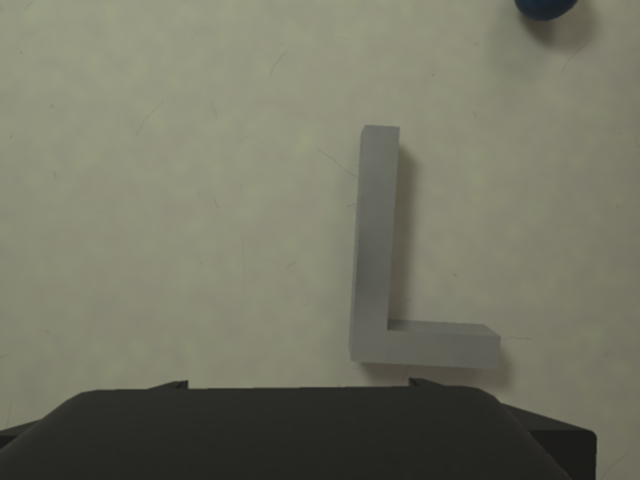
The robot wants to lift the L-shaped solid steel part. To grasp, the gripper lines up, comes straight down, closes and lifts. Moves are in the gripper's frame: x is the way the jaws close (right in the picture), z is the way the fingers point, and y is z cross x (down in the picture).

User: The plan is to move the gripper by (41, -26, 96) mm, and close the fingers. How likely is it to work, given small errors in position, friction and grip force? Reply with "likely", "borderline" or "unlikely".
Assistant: borderline

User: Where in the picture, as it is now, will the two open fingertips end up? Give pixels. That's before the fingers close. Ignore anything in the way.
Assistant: (306, 275) and (445, 273)

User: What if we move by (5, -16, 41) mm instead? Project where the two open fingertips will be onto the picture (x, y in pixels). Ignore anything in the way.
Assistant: (224, 317) and (400, 314)

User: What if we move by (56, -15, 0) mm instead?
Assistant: (337, 345) and (559, 343)

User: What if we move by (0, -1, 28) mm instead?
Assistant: (209, 357) and (396, 355)
